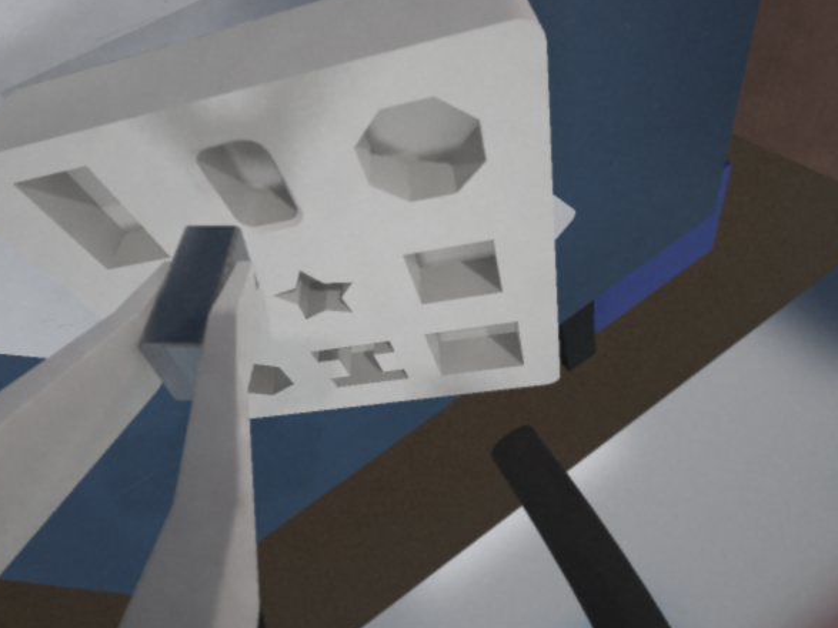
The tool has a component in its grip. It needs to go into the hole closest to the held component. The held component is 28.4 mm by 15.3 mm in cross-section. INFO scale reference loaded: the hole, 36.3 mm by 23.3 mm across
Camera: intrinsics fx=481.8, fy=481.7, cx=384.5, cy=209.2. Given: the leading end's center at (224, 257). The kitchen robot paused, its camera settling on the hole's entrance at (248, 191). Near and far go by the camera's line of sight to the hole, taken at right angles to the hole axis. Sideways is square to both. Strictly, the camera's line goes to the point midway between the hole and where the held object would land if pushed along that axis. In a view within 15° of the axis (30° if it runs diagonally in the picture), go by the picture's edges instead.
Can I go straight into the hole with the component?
No. Twist the component 15 deg counterclockwise, as seen from its tail end. Then slide it straight in.

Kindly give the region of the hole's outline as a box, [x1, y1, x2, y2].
[186, 140, 302, 233]

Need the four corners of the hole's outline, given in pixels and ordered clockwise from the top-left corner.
(186, 157), (256, 140), (302, 221), (242, 233)

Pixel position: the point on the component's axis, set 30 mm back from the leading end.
(195, 352)

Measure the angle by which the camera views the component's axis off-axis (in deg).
53 deg

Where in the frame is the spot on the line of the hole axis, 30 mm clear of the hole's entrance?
(227, 262)

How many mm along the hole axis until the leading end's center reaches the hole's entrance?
27 mm
